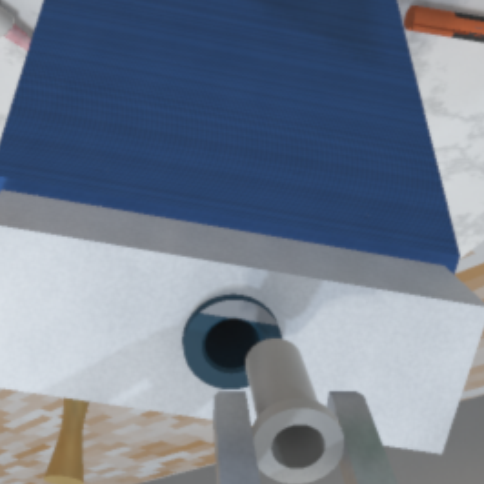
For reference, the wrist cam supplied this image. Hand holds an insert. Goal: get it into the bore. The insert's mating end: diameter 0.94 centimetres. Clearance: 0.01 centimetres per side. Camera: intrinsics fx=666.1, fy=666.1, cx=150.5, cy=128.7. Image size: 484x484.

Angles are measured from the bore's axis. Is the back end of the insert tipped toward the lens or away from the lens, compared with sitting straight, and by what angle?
Away from the lens, 3.0°

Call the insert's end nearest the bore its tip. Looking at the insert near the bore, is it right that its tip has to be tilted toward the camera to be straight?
No

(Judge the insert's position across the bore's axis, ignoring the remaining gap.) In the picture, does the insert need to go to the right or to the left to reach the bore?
It needs to go to the left.
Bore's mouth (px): (232, 345)
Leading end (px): (274, 363)
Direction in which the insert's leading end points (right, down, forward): [0.00, -0.29, 0.96]
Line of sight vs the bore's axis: 32.0 degrees
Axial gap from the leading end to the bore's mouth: 6 mm
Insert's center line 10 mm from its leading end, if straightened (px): (288, 401)
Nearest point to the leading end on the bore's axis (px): (238, 366)
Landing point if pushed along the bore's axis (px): (266, 342)
